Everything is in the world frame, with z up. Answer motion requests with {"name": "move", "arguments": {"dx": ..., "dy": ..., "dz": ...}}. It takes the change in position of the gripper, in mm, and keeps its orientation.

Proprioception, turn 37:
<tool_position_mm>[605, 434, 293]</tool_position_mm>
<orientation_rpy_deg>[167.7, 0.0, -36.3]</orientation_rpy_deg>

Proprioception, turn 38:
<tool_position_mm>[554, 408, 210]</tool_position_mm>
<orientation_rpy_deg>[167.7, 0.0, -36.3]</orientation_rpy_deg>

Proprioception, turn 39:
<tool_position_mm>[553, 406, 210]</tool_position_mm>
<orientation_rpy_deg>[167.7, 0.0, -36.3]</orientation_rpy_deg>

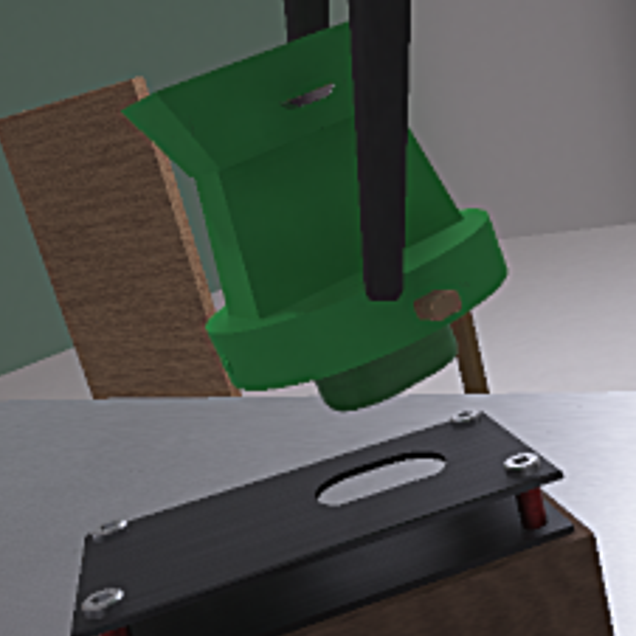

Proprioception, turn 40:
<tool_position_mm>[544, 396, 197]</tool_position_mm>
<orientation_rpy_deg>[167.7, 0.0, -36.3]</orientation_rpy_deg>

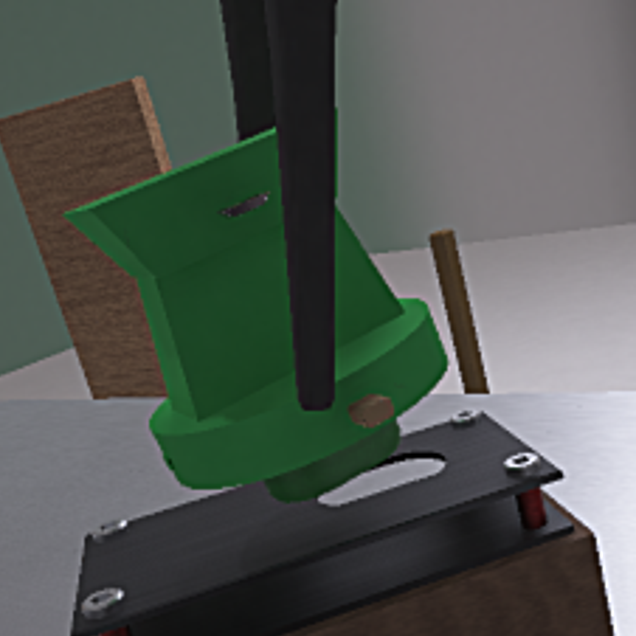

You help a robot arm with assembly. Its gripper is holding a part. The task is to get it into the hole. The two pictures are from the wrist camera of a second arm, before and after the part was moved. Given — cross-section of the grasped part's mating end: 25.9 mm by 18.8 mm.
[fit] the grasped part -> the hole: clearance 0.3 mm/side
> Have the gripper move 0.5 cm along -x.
{"name": "move", "arguments": {"dx": -5, "dy": 0, "dz": 0}}
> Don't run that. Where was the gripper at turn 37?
[605, 434, 293]
